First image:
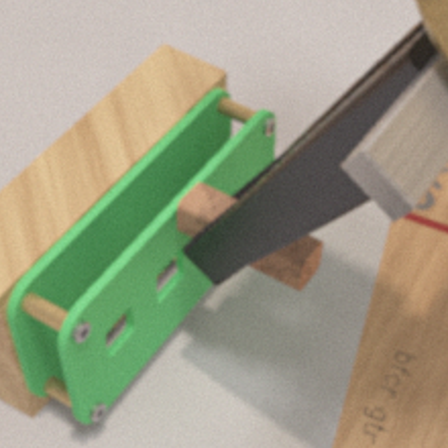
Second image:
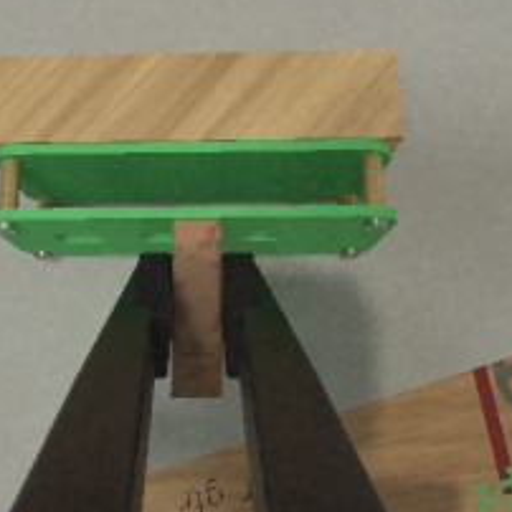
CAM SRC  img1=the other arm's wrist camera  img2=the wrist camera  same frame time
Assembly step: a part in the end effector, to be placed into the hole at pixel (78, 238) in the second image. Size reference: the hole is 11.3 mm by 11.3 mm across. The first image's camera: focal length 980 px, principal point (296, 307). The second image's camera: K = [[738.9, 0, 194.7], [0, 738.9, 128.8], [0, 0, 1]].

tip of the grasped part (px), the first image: (189, 206)
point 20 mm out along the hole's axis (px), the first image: (183, 366)
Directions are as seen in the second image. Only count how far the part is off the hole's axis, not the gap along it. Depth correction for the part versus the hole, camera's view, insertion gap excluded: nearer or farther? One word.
farther
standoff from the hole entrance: 1 mm
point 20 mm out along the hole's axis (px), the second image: (74, 318)
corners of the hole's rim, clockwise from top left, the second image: (51, 234), (96, 233), (104, 242), (61, 242)
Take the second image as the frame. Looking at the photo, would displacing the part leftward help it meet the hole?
Yes
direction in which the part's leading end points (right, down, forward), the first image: [-0.86, -0.44, 0.27]
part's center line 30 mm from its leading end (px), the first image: (287, 254)
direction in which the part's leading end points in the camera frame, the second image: [0.00, -0.94, 0.33]
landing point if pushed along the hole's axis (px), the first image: (185, 204)
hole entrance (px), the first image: (120, 332)
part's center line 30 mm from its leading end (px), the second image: (196, 362)
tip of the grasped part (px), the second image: (196, 224)
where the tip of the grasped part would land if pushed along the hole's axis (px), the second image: (196, 219)
